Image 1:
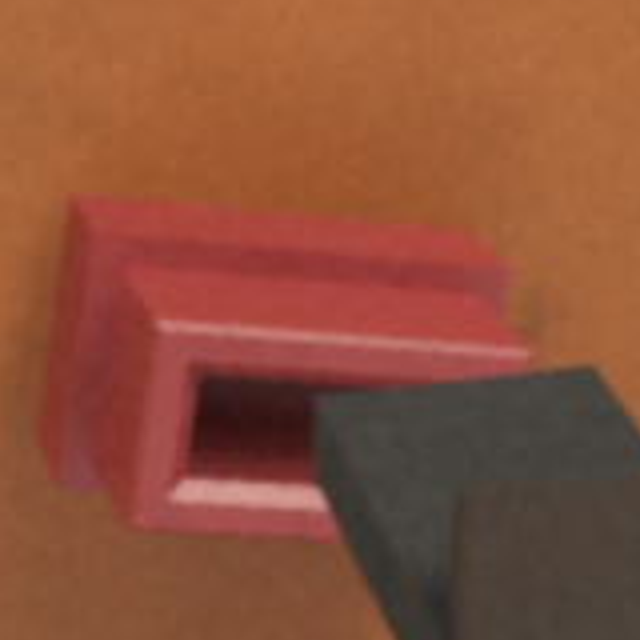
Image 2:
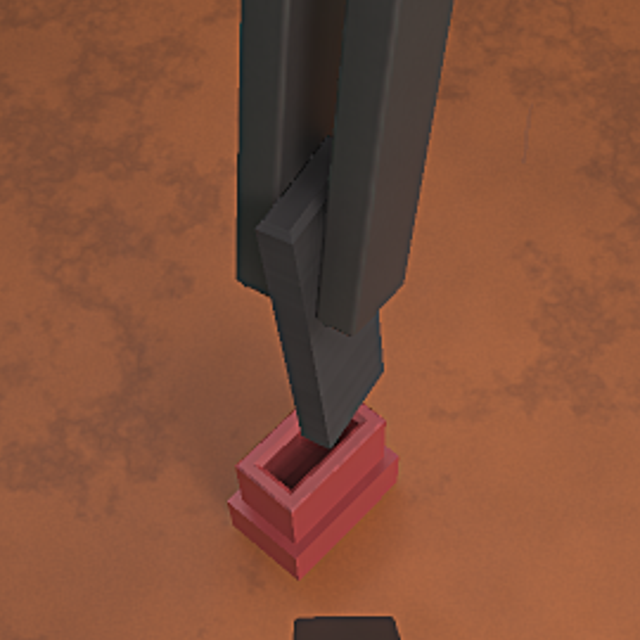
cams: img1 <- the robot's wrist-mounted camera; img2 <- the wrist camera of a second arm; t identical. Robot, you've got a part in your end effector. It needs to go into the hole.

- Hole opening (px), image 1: [333, 441]
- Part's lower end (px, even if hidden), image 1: [450, 416]
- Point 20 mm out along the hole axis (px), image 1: [414, 554]
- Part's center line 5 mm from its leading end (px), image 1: [474, 454]
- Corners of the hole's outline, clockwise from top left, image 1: [202, 378], [476, 398], [459, 501], [187, 484]
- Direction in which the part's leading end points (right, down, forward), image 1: [-0.28, -0.36, 0.89]
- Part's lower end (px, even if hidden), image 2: [343, 406]
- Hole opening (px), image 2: [310, 442]
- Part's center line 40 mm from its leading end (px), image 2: [312, 201]
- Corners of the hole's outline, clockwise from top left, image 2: [261, 463], [330, 397], [359, 420], [290, 487]
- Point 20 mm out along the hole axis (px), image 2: [306, 375]
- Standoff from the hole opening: 20.8 mm
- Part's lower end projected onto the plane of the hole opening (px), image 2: [344, 473]
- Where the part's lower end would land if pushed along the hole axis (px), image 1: [362, 312]
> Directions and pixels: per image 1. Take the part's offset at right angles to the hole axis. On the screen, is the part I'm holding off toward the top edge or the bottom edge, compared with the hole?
top
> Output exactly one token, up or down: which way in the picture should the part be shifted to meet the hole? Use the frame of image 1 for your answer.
down
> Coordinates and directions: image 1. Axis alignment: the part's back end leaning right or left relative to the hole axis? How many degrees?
Left, 1 degree
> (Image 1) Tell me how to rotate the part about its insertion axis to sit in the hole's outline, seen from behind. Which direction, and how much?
Clockwise, 11 degrees
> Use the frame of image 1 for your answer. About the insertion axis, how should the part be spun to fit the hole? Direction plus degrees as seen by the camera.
CW 11°
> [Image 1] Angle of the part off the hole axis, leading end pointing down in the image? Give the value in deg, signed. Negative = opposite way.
-6
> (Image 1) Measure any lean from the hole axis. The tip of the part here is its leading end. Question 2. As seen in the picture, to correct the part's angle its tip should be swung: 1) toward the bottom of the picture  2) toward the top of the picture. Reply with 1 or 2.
1
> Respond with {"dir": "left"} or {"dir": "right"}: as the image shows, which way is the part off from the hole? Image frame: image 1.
{"dir": "right"}
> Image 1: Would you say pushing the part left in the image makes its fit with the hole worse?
No
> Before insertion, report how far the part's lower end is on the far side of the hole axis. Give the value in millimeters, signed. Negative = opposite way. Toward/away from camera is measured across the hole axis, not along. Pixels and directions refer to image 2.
-6.3
